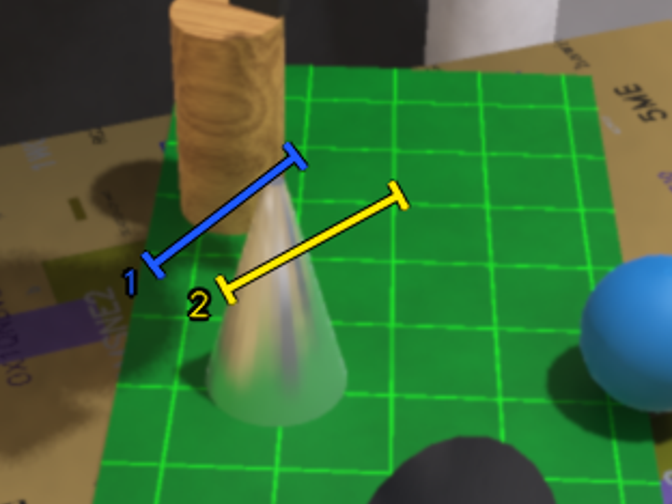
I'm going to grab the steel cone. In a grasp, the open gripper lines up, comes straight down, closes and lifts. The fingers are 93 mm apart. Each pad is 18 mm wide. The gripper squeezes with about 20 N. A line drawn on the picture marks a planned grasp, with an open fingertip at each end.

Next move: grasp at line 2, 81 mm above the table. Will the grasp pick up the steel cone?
No
